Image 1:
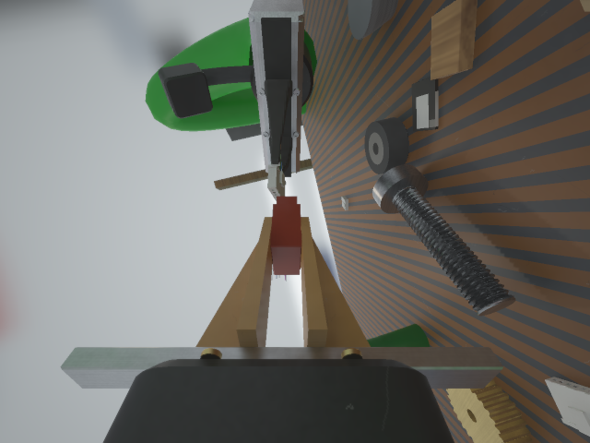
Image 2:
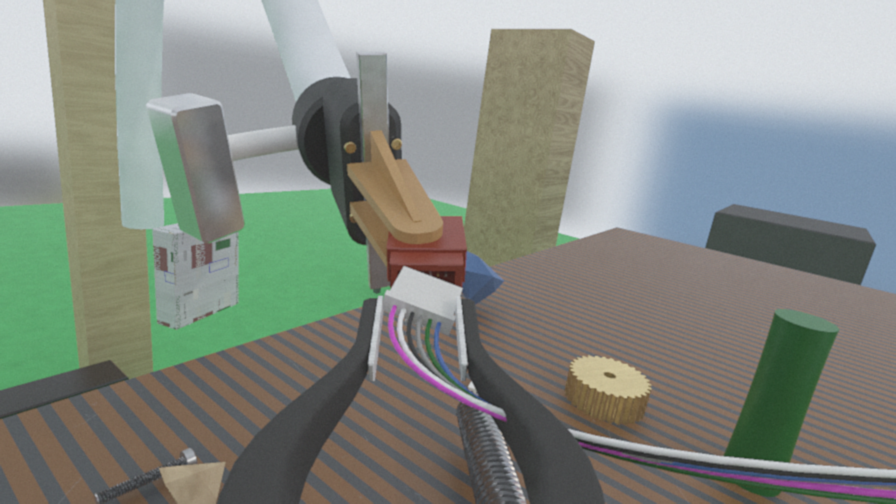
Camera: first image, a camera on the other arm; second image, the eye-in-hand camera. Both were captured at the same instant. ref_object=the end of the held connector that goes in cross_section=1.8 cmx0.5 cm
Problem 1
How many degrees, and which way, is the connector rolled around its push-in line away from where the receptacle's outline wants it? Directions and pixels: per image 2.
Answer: 14° clockwise.
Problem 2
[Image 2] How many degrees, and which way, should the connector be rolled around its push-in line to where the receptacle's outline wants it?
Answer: 14° counterclockwise.
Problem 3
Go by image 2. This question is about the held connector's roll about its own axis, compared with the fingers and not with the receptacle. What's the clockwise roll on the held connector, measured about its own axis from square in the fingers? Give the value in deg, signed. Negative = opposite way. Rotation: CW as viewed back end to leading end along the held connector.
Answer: 14
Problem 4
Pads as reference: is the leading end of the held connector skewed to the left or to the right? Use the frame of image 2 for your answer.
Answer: Right
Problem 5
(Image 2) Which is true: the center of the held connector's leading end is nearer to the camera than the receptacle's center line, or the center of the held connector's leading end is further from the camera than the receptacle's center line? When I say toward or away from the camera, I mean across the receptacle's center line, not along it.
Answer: Nearer
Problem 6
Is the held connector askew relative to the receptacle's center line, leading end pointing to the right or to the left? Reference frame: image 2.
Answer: Right
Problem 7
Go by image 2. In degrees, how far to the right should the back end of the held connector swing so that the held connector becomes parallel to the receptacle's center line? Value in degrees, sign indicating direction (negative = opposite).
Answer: 15
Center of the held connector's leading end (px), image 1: (276, 195)
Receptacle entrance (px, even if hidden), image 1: (287, 210)
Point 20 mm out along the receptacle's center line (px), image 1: (287, 185)
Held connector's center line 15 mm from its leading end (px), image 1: (277, 174)
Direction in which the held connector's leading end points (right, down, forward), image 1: [-0.01, 0.92, -0.38]
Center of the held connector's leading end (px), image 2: (431, 283)
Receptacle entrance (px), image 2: (426, 277)
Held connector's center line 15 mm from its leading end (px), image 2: (417, 314)
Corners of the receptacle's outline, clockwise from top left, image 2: (397, 270), (455, 271), (454, 285), (397, 284)
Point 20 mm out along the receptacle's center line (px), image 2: (426, 316)
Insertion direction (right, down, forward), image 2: [-0.04, -0.50, 0.86]
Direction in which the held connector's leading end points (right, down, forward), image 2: [0.22, -0.49, 0.84]
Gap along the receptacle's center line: 12.8 mm
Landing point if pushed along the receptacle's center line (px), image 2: (430, 260)
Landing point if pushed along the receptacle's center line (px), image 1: (275, 212)
